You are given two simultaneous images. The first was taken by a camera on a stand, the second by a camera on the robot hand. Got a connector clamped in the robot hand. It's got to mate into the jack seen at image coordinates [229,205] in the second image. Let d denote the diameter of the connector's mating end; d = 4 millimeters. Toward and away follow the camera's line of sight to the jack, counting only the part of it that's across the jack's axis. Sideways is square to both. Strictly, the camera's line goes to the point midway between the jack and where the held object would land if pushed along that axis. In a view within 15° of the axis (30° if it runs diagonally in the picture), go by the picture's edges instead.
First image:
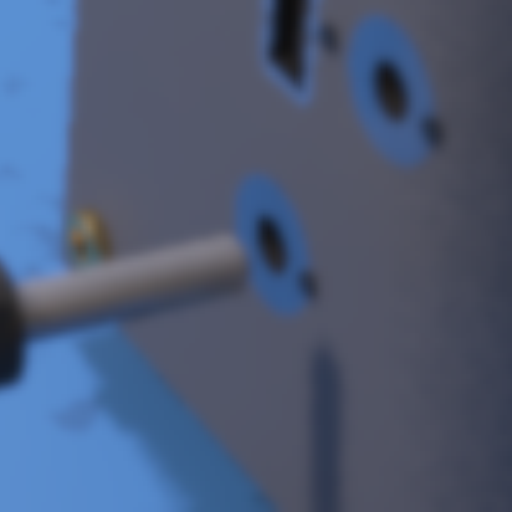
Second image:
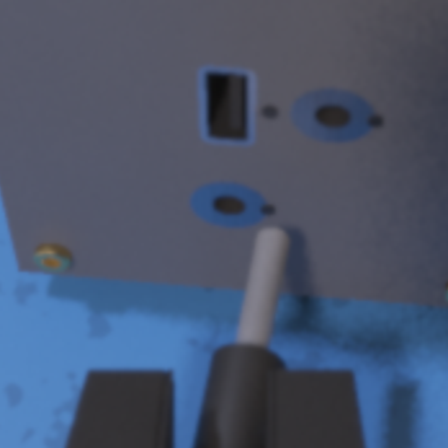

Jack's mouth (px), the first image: (272,244)
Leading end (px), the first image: (240,263)
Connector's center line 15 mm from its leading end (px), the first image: (41,310)
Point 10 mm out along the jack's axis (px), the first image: (151,281)
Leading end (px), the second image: (274,234)
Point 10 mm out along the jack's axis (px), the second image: (219,271)
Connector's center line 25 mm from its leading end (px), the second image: (238,418)
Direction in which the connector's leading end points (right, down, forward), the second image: [0.11, -0.74, 0.66]
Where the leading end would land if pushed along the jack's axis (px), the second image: (279,187)
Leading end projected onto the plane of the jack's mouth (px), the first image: (325,236)

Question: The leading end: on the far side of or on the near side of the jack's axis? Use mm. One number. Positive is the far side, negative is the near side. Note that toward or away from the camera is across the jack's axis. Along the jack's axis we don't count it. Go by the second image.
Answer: -5

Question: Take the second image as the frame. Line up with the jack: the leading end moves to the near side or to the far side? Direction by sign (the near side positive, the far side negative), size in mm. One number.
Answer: -5

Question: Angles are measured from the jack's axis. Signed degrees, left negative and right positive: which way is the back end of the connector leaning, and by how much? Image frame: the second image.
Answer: -4°

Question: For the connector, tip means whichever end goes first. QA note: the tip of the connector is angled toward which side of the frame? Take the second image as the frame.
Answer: Right

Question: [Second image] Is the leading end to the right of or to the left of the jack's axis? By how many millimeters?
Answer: Right, 6 mm

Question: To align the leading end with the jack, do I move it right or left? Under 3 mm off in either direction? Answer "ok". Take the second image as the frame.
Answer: Left

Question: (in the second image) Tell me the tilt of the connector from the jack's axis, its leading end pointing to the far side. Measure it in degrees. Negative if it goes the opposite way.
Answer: 1
